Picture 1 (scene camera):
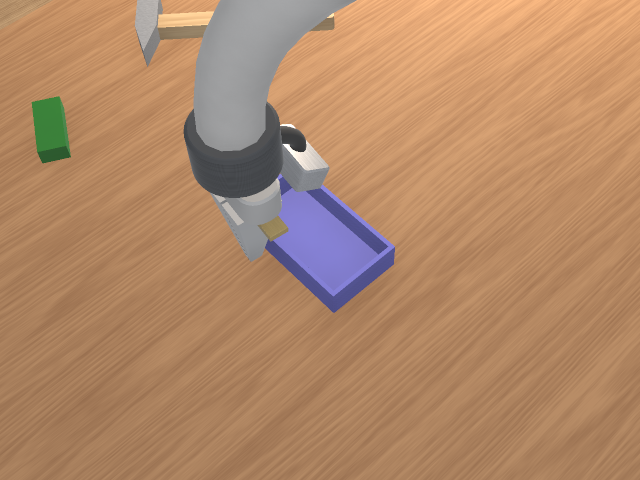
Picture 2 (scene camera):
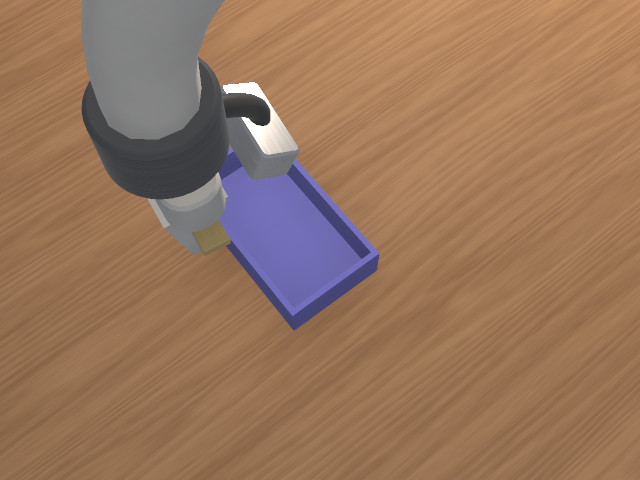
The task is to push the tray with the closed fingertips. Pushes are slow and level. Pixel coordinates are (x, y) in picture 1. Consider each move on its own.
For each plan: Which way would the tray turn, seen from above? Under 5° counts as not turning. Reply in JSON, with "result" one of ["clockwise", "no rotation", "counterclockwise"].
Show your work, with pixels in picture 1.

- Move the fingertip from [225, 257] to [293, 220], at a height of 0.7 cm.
Center of mass: [314, 237]
Looking along the push, its line passes 2.8 cm left of the center of mass.
Pushing on the left turns it clockwise.
Answer: {"result": "clockwise"}

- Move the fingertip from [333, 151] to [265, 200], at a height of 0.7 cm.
Center of mass: [314, 237]
Looking along the push, its line passes 6.4 cm right of the center of mass.
Pushing on the right turns it counterclockwise.
Answer: {"result": "counterclockwise"}

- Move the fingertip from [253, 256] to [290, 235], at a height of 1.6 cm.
Center of mass: [314, 237]
Looking along the push, its line passes 1.1 cm left of the center of mass.
Pushing on the left turns it clockwise.
Answer: {"result": "clockwise"}

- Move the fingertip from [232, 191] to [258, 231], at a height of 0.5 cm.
Center of mass: [314, 237]
Looking along the push, its line passes 3.9 cm right of the center of mass.
Pushing on the right turns it counterclockwise.
Answer: {"result": "counterclockwise"}

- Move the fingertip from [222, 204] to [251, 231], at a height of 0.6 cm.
Center of mass: [314, 237]
Looking along the push, its line passes 3.5 cm right of the center of mass.
Pushing on the right turns it counterclockwise.
Answer: {"result": "counterclockwise"}

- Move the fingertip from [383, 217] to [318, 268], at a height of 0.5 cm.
Center of mass: [314, 237]
Looking along the push, its line passes 2.4 cm left of the center of mass.
Pushing on the left turns it clockwise.
Answer: {"result": "clockwise"}

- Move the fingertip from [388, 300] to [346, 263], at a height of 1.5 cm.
Center of mass: [314, 237]
The line of the push goes through the center of mass.
That leaves almost no lever to turn it.
Answer: {"result": "no rotation"}

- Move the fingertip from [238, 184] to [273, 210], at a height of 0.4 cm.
Center of mass: [314, 237]
The line of the push goes through the center of mass.
That leaves almost no lever to turn it.
Answer: {"result": "no rotation"}
